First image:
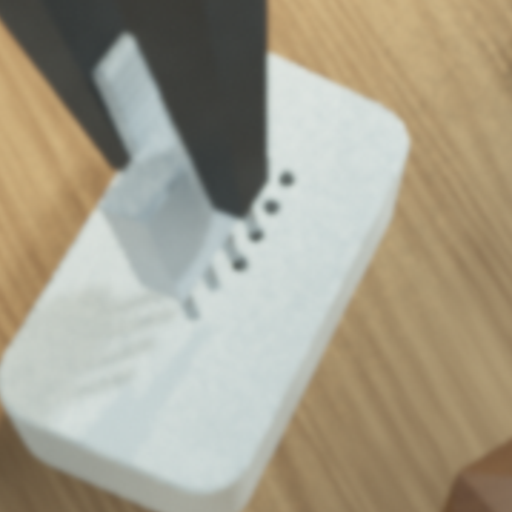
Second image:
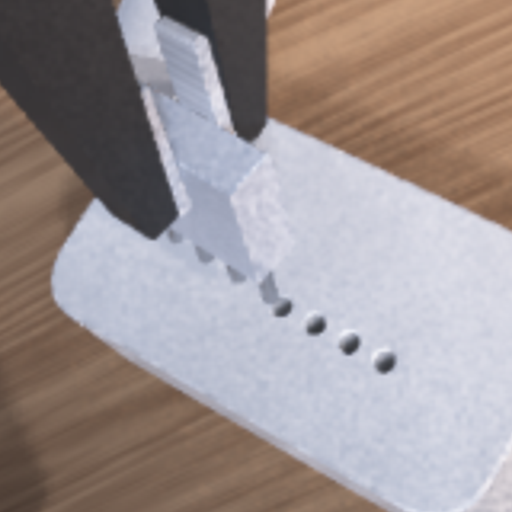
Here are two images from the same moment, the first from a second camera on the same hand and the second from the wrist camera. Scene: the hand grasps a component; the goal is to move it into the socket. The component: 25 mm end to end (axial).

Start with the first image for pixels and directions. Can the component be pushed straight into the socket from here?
Not yet. Tilt the component's upper end 12° to the right and 8° nearer to the camera, pivoting on its leading end. Twist it 4° anticlockwise, as seen from its upper end. Move the component 5 mm to the right and 12 mm further from the camera. Then guide it straight in.
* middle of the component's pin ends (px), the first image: (223, 270)
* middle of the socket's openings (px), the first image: (262, 220)
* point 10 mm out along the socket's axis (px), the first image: (264, 184)
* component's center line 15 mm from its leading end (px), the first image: (195, 200)
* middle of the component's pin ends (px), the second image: (222, 266)
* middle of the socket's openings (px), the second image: (331, 332)
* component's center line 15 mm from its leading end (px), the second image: (194, 189)
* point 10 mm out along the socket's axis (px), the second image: (305, 302)
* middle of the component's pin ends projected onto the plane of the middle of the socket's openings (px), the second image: (245, 290)
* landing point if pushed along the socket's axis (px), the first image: (224, 295)
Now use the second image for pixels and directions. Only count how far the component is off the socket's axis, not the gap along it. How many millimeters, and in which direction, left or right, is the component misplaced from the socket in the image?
11 mm, left
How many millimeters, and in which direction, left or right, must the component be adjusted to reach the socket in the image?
11 mm, right
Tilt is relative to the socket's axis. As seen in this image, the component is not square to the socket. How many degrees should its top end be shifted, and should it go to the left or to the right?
8 degrees, to the left
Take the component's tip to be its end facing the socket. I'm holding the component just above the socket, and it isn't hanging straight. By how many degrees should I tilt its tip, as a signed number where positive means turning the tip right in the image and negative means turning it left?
8°
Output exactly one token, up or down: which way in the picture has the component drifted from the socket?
up
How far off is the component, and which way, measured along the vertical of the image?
6 mm toward the top
